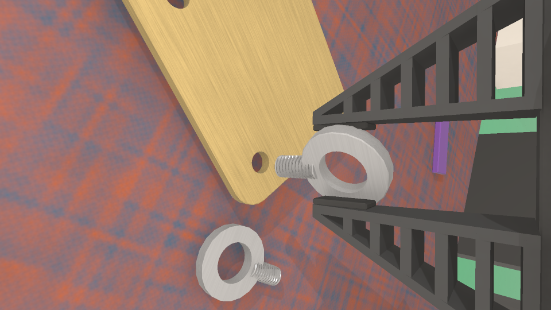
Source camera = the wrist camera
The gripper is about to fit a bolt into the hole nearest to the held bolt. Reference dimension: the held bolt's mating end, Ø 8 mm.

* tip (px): x=280, y=166
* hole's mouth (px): x=260, y=162
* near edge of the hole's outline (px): x=251, y=162
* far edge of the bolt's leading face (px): x=286, y=166
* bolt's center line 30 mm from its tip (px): x=363, y=168
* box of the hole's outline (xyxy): [251, 151, 269, 173]
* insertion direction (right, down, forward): [-0.65, 0.00, 0.76]
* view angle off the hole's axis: 38°
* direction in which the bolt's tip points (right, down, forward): [-0.80, -0.01, 0.59]
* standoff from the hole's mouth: 13 mm
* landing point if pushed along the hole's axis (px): x=258, y=165
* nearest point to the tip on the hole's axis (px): x=282, y=163
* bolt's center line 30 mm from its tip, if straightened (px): x=351, y=169
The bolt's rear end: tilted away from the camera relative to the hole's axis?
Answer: yes
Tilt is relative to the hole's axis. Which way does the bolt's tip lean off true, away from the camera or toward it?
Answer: Toward
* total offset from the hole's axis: 1 mm
